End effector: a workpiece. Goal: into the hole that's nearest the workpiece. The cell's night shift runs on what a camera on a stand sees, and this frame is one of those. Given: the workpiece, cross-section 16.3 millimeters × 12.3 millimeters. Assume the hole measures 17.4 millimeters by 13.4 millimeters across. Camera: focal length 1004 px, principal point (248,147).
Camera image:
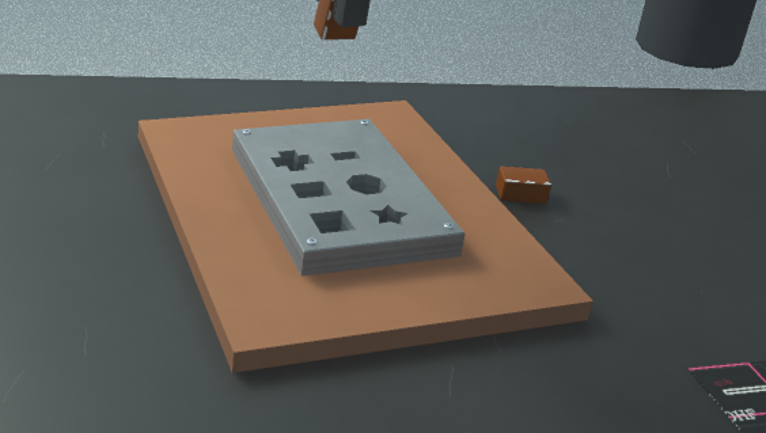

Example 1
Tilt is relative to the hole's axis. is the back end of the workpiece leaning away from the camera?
no
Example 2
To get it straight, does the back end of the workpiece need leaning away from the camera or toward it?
Away from the camera
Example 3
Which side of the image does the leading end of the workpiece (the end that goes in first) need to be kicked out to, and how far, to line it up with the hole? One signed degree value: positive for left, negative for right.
-7°
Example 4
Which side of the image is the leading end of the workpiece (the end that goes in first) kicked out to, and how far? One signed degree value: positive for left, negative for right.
7°
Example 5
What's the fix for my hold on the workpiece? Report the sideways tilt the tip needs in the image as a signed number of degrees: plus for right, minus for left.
7°
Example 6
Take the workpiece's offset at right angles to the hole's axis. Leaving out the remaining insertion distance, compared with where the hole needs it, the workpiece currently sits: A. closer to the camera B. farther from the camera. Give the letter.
A
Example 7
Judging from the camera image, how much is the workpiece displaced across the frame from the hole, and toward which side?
2.5 mm toward the right
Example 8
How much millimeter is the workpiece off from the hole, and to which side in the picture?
2.5 mm to the right
